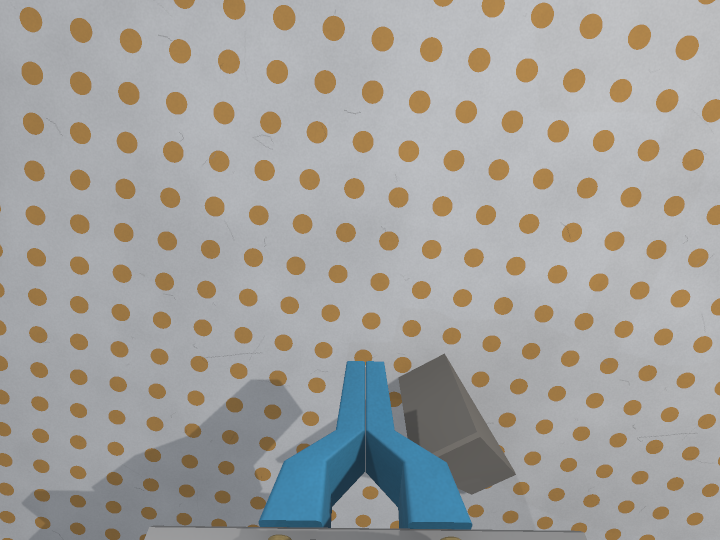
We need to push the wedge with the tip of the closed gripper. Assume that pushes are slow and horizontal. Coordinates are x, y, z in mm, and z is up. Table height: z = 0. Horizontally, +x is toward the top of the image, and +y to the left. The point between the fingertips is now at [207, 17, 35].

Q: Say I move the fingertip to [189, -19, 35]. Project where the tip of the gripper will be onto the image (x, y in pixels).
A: [469, 431]

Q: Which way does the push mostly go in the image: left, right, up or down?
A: right

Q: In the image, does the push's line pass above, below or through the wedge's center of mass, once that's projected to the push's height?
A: Above it

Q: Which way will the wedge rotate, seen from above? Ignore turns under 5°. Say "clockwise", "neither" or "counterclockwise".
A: clockwise

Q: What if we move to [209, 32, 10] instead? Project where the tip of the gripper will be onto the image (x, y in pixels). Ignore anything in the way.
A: [326, 344]

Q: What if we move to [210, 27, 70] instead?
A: [325, 449]

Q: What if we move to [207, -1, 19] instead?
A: [415, 362]
